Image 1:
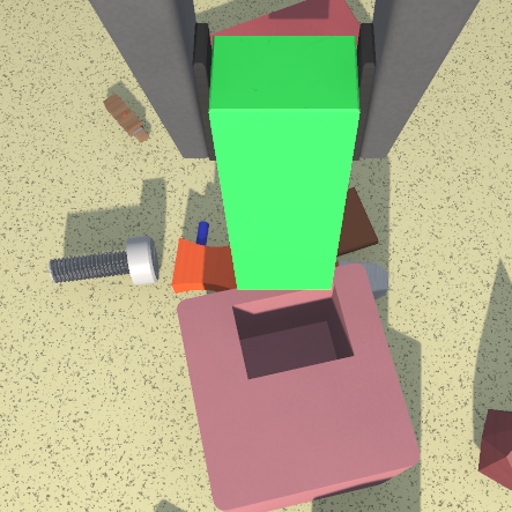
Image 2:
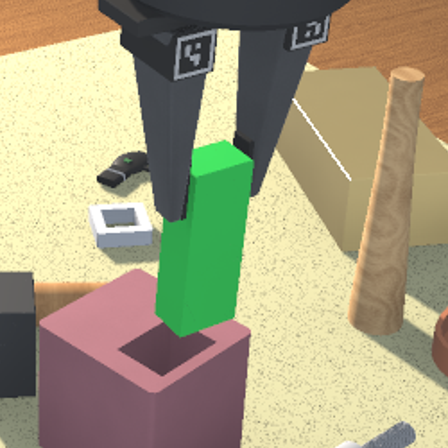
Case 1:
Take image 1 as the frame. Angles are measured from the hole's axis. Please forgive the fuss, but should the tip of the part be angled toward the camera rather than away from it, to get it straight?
No
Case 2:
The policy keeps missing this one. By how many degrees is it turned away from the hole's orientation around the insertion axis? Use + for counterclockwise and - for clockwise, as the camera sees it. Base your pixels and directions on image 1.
-13°
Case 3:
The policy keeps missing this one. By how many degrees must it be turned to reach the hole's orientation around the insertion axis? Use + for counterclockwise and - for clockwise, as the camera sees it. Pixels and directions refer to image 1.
13°
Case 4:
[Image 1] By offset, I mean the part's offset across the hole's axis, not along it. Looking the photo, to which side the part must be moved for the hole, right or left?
Right
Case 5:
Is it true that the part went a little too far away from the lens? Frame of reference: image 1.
Yes
